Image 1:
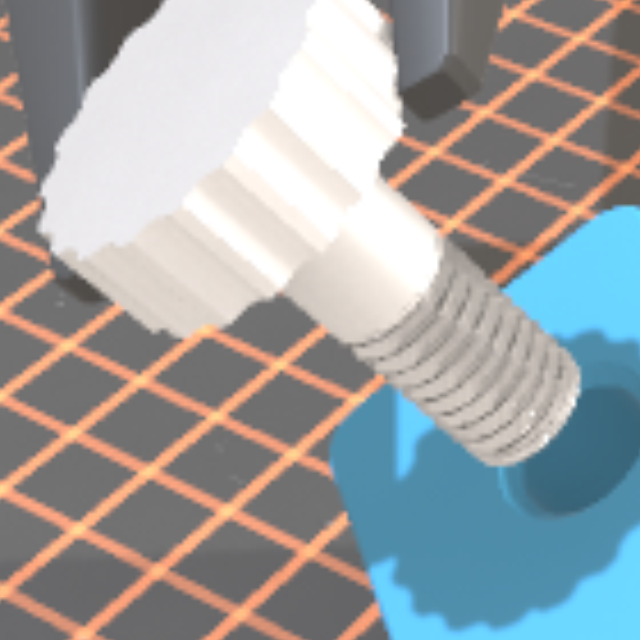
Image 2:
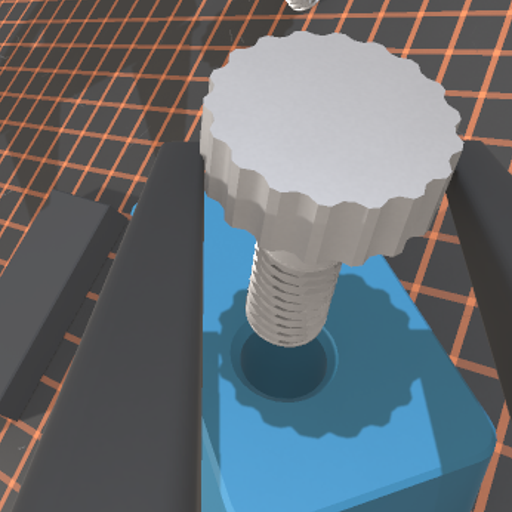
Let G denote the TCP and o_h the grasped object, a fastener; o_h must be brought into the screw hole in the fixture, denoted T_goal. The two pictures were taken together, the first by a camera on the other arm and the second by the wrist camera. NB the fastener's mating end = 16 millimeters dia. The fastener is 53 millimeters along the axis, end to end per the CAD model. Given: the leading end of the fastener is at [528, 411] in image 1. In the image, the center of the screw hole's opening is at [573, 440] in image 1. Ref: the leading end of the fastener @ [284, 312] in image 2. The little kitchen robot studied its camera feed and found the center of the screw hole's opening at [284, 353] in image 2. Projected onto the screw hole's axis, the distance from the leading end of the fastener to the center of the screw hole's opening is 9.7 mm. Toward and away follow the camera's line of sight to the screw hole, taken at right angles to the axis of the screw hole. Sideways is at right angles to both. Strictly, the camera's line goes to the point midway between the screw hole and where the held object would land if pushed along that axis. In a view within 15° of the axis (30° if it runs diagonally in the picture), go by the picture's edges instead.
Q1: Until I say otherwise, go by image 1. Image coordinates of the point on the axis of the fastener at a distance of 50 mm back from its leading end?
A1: [200, 116]
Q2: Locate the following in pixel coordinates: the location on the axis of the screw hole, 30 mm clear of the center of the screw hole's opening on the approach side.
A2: [417, 292]
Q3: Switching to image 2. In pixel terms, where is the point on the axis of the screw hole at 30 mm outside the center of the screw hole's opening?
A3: [292, 248]
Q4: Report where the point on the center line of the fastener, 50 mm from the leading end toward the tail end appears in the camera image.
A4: [329, 124]
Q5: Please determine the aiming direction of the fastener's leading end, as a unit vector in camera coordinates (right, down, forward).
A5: [-0.08, 0.75, 0.66]
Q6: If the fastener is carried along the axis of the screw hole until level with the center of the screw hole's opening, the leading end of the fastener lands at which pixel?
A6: [282, 343]
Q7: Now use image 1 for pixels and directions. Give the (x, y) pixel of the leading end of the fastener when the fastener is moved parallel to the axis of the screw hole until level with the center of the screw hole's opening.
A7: [575, 455]
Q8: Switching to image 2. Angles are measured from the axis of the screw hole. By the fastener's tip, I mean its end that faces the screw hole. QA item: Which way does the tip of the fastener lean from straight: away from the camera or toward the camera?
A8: The tip leans 5° away from the camera.
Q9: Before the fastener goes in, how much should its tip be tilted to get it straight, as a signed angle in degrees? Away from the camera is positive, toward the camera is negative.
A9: -5°
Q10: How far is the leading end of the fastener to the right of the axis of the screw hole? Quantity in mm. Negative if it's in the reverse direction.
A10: -0.5
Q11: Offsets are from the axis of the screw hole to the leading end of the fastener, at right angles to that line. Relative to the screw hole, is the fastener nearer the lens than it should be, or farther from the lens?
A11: Farther
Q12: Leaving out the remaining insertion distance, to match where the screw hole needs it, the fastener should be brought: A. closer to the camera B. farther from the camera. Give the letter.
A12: A
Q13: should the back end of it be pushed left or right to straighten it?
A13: left
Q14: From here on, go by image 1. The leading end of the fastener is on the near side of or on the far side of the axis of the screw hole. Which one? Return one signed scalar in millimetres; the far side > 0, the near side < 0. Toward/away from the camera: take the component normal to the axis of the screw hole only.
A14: -2.1
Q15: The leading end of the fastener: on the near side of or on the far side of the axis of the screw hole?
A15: Near side
